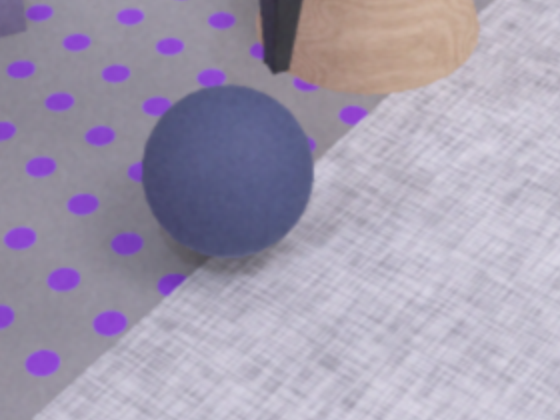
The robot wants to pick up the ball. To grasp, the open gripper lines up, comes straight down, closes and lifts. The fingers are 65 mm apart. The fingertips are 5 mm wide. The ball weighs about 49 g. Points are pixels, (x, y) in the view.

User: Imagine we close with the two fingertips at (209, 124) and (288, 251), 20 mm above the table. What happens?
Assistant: It's held firmly, and lifts cleanly.
